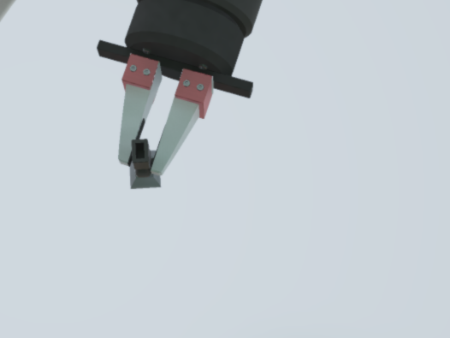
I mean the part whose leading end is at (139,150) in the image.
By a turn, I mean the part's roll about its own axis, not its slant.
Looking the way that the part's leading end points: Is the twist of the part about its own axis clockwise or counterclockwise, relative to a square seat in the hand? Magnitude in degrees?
clockwise, 21°
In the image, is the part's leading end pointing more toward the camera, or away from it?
toward
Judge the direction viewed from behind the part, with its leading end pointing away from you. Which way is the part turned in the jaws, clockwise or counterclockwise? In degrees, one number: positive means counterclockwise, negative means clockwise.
-21
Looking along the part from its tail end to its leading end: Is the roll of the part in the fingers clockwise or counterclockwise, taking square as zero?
clockwise
